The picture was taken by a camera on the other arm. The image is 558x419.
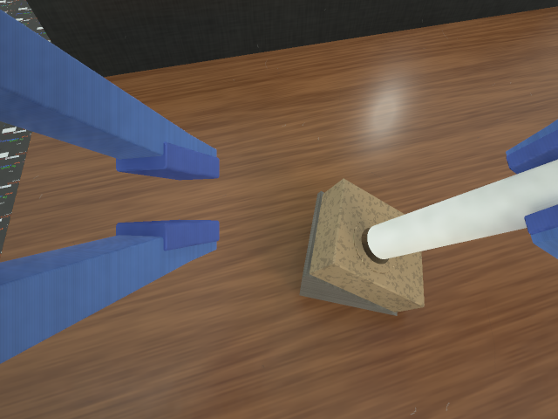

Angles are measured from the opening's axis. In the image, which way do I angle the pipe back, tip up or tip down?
Tip down

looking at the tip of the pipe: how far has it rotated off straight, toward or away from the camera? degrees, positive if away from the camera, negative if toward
+4°

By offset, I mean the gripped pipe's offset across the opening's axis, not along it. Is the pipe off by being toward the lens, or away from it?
Toward the lens, 8.5 mm.

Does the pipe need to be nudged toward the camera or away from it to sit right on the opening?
Away from it

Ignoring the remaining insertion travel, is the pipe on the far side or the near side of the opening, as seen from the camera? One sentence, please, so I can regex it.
It is on the near side.
